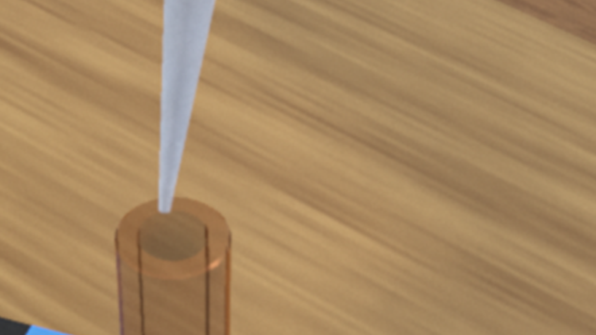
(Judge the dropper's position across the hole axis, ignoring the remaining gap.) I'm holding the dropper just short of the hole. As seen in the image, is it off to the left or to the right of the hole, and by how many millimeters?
To the left, 1.0 mm
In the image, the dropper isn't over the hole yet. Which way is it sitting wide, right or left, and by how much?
Left, 1.0 mm
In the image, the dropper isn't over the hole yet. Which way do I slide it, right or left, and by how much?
Right, 1.0 mm
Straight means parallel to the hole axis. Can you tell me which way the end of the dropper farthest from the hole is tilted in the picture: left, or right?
Right
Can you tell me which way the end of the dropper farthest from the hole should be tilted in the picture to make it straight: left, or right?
Left
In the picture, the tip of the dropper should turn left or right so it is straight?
right
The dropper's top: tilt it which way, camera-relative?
Toward the camera.
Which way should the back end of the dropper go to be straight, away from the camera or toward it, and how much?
Toward the camera, 3 degrees.
